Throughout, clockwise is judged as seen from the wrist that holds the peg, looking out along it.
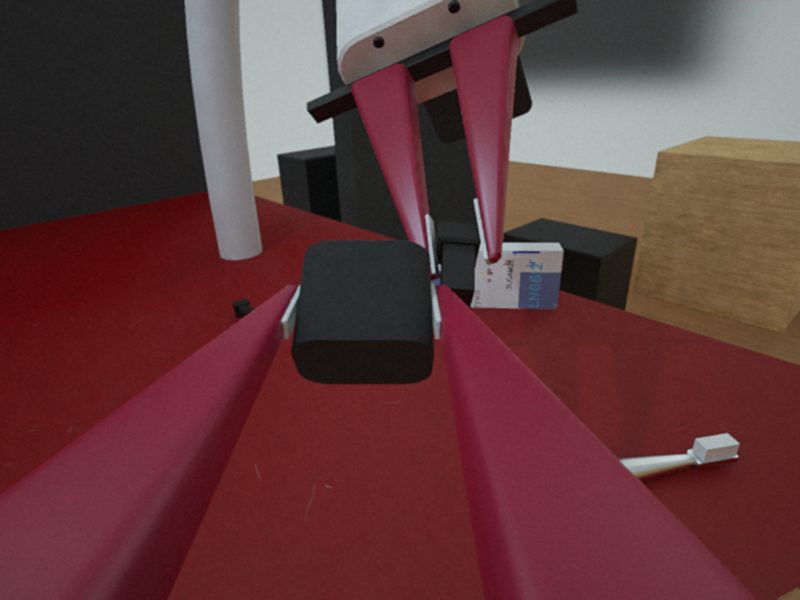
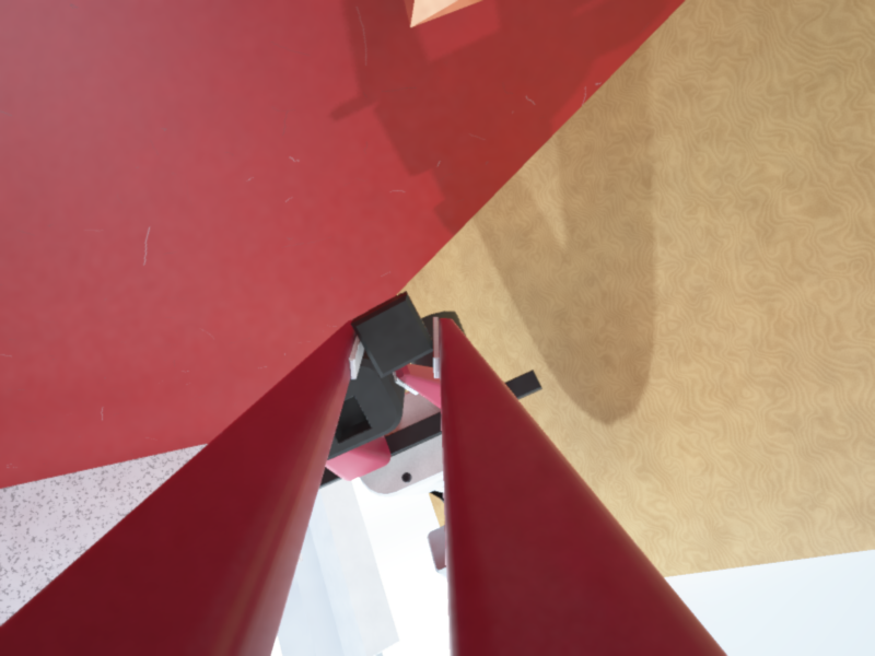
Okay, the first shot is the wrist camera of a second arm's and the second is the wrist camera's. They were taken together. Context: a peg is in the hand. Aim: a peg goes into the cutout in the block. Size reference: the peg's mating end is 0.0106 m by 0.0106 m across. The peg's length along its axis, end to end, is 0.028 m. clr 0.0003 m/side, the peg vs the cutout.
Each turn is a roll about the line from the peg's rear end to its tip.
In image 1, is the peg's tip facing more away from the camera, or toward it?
Toward
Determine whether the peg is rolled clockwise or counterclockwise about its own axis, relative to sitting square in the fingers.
Counterclockwise
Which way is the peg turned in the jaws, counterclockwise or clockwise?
Counterclockwise
